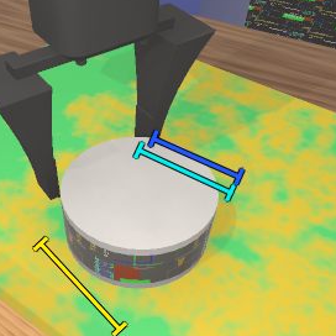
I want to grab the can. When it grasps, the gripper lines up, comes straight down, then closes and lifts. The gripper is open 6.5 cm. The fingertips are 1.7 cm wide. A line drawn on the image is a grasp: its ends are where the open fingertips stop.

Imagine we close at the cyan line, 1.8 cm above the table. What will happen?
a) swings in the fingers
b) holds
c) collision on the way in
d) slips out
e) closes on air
d
